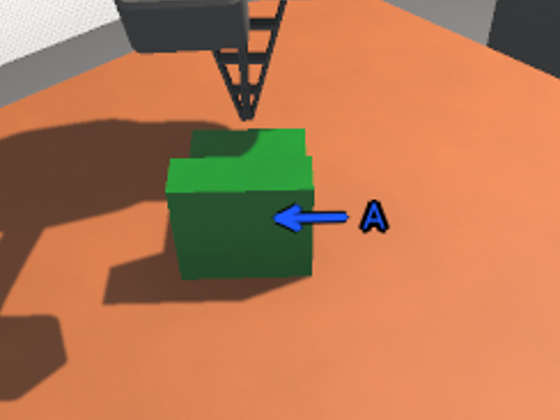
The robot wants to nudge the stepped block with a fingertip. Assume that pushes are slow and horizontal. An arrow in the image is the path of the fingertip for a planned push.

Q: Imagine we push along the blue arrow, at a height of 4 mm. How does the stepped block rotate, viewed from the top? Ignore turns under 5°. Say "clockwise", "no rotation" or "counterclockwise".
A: no rotation
